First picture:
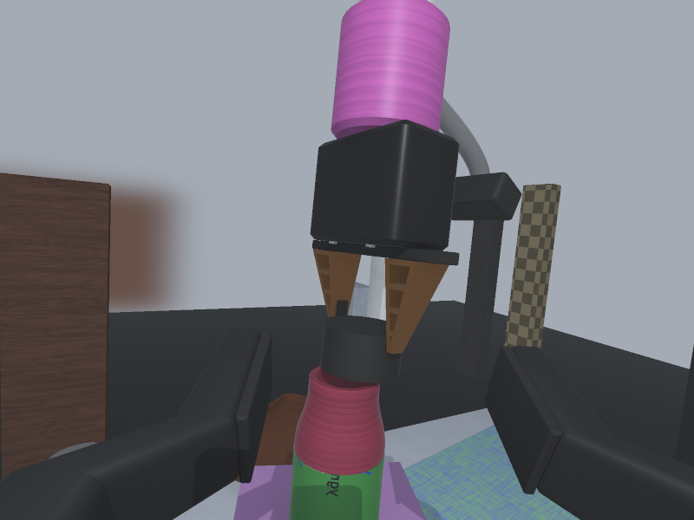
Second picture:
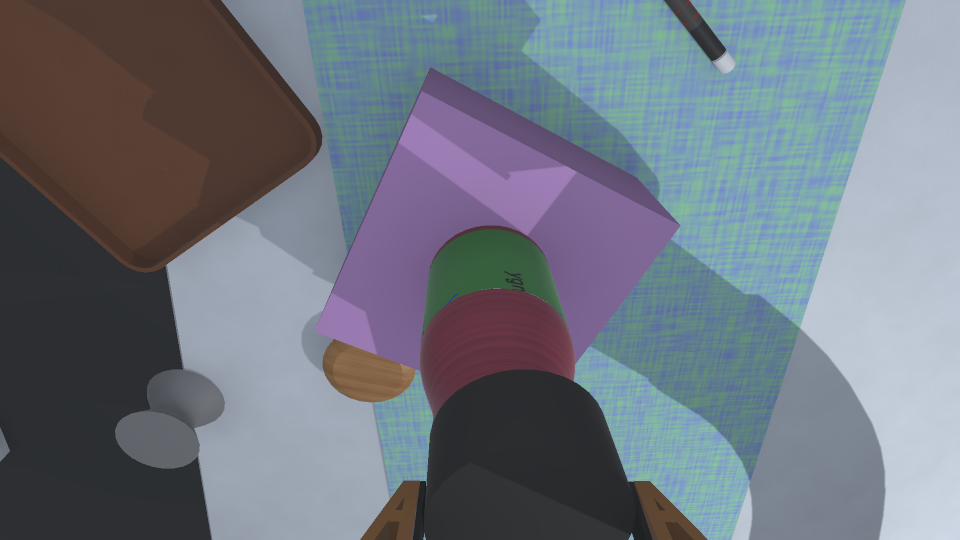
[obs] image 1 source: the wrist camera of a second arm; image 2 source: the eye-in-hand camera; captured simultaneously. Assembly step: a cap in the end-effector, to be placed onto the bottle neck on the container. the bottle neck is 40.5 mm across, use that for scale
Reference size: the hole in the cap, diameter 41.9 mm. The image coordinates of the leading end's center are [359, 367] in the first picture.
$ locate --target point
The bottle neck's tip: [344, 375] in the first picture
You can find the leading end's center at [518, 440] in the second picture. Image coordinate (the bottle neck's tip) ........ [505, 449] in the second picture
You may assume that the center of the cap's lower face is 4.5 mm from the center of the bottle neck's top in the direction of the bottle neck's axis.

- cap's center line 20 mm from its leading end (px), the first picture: [363, 333]
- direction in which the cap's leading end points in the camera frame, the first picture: [-0.12, 0.99, 0.07]
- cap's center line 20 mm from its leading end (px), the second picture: [527, 506]
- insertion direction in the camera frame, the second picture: [-0.03, -0.48, 0.87]
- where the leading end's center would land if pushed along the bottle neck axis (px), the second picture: [516, 427]
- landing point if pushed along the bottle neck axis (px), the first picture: [359, 375]
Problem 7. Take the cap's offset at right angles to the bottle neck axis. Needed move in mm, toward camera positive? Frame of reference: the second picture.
-7.7 mm
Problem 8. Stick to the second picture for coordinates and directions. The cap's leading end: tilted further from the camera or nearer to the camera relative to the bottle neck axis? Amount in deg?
further, 3°
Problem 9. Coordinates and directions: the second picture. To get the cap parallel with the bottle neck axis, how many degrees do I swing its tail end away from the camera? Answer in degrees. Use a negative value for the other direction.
3
